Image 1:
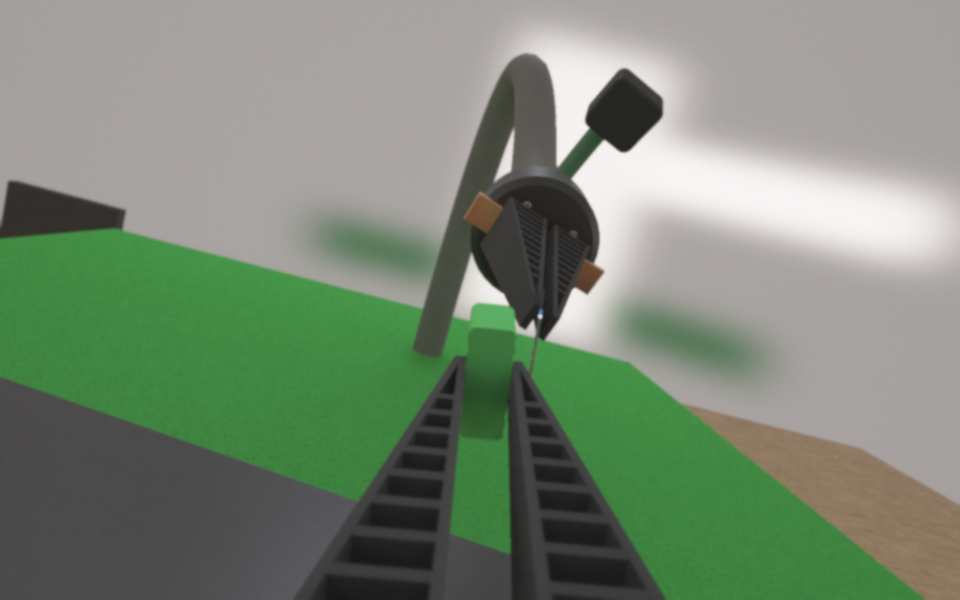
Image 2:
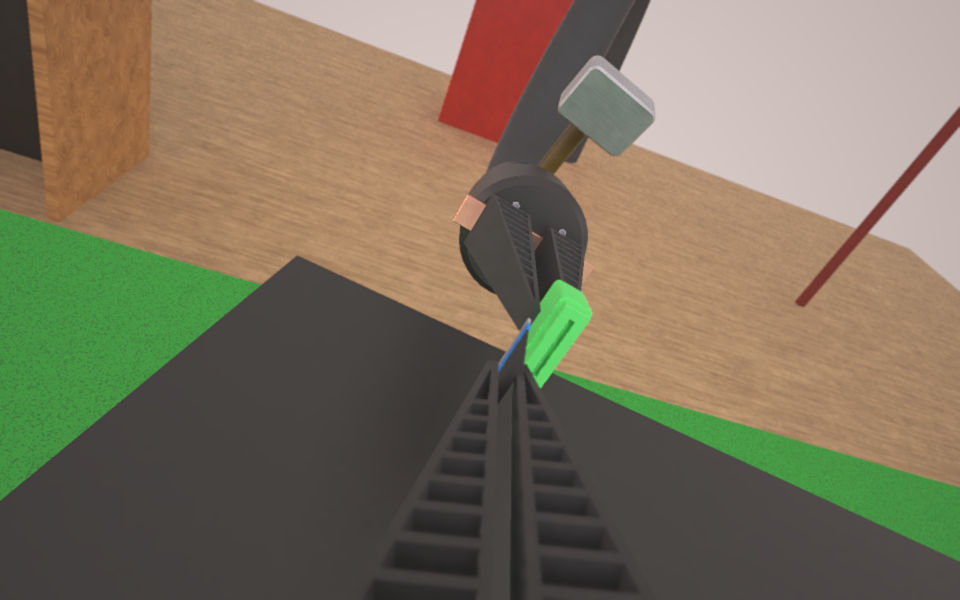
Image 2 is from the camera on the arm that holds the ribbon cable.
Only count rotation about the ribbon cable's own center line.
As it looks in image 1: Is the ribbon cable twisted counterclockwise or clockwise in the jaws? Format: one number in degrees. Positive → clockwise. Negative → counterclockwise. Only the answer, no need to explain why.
-24
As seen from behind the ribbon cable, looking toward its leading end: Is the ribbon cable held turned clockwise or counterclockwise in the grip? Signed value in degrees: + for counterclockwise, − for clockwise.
-24
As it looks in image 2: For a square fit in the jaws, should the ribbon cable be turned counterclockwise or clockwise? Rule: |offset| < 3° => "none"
Counterclockwise
